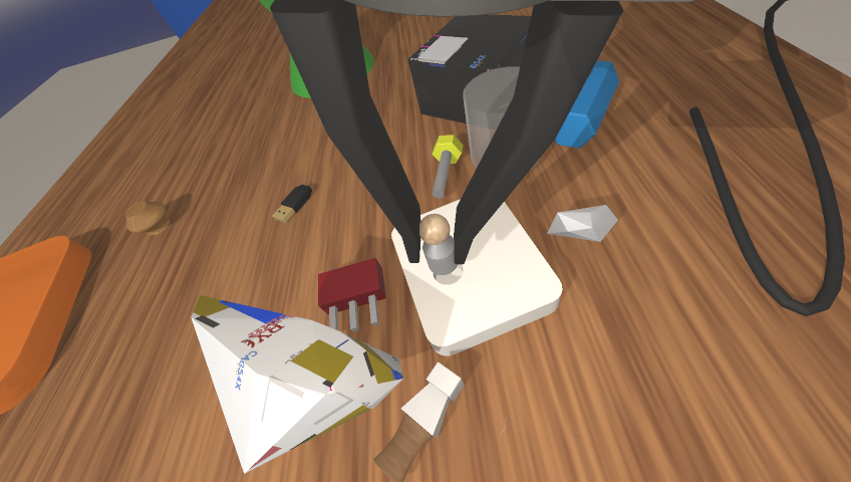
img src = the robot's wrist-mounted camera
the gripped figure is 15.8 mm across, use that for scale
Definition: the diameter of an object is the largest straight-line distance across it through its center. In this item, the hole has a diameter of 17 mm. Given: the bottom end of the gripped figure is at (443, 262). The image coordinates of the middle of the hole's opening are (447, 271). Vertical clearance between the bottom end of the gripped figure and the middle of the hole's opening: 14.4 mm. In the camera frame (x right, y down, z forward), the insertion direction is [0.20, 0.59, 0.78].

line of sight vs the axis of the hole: 32°
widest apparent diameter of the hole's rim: 31 px
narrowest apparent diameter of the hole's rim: 26 px
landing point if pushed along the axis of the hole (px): (447, 276)
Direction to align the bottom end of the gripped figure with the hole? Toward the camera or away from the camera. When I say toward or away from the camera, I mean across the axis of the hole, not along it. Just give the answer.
away
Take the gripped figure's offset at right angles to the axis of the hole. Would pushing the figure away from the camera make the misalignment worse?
No
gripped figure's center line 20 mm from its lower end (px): (437, 239)
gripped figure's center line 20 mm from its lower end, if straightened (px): (436, 239)
